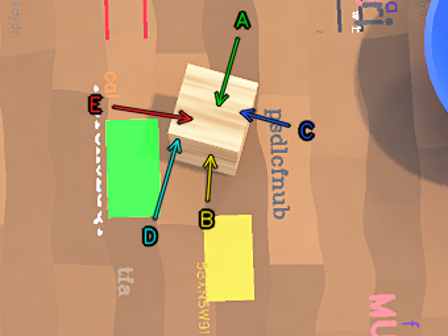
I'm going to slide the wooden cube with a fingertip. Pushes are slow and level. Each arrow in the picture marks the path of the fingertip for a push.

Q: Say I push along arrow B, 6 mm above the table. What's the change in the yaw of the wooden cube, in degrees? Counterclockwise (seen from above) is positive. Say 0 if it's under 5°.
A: 0
